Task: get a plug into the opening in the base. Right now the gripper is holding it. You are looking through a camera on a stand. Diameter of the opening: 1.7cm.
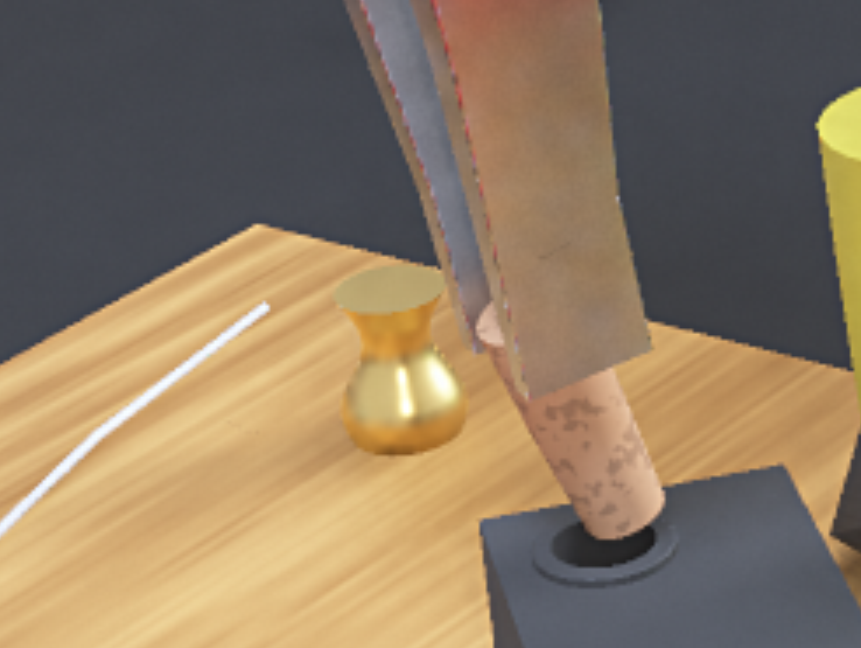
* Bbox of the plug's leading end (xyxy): [585, 483, 663, 539]
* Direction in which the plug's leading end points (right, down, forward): [0.36, 0.82, 0.44]
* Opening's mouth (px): x=603, y=541
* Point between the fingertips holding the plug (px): x=556, y=347
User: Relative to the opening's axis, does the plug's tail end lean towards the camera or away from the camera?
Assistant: Towards
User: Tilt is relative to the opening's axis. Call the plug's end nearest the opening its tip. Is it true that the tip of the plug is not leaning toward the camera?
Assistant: Yes
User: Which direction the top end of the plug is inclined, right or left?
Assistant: It is inclined to the left.
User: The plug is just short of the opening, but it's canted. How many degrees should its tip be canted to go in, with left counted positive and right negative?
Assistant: +17°
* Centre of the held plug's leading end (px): x=624, y=511
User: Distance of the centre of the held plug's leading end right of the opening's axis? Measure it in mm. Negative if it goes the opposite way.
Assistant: 3.9
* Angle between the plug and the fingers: 11 degrees
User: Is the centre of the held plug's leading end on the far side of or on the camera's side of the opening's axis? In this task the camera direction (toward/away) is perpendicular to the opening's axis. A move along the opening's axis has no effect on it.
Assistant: Far side
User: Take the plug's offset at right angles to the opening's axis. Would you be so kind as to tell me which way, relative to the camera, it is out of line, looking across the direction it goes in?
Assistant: Away from the camera
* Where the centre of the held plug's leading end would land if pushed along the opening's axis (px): x=627, y=533
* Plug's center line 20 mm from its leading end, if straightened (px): x=612, y=398
